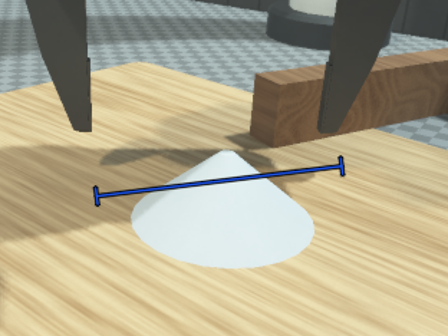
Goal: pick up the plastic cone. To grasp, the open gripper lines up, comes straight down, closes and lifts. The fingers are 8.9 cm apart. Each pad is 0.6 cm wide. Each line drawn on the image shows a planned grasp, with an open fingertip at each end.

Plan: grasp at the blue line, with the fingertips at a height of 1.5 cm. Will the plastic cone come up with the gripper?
No.
